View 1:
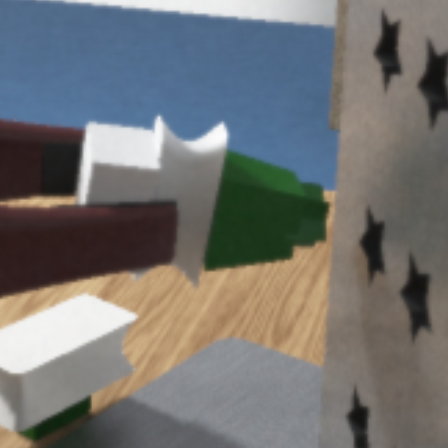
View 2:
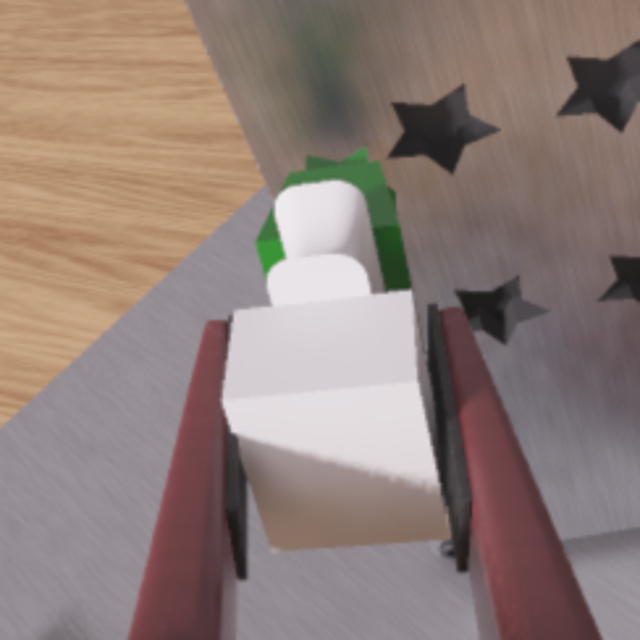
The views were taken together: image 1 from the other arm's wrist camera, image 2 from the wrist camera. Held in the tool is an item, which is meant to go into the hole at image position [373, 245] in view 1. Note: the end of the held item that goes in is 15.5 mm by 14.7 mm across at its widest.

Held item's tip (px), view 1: [321, 217]
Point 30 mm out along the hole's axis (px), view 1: [243, 252]
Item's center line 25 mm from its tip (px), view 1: [218, 207]
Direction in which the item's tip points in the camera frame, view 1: [0.95, 0.13, 0.27]
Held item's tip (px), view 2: [344, 183]
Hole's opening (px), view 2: [438, 130]
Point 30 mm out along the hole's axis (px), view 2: [468, 267]
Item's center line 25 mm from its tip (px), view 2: [342, 288]
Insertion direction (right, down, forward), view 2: [0.01, -0.59, 0.80]
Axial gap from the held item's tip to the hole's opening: 7.6 mm
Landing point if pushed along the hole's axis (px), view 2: [341, 151]
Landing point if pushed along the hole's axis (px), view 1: [351, 216]

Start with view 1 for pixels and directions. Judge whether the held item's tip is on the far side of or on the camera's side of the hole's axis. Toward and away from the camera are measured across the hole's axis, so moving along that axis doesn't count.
Far side

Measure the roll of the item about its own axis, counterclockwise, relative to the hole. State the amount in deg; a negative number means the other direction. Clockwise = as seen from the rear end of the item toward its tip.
-6

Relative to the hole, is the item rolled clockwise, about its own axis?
Yes

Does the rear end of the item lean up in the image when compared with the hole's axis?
Yes

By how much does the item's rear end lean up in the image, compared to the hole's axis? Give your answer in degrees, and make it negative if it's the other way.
+8

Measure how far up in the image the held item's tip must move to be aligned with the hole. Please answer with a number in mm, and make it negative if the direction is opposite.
-7.0

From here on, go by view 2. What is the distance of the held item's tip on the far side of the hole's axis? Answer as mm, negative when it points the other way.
+1.5

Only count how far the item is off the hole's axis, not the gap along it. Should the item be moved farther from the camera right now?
No
